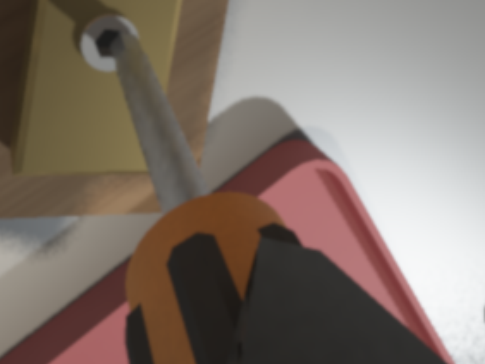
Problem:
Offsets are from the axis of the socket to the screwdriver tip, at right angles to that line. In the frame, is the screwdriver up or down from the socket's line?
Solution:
It's down from the line in the frame.

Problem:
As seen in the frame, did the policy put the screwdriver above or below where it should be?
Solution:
Below

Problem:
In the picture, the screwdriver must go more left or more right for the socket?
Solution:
More left

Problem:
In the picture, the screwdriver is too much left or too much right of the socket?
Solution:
Too much right

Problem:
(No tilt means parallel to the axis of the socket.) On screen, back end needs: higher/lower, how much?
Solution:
Higher, 5°

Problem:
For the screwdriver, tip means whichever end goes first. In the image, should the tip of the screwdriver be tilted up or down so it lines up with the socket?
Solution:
down

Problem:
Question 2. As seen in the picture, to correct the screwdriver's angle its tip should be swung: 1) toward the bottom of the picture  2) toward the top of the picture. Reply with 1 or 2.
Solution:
1

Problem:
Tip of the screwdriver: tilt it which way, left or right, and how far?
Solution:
4° to the left

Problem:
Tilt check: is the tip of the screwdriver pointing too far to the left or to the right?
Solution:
right

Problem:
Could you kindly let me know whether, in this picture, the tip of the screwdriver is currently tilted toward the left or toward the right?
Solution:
The tip is tilted toward the right.
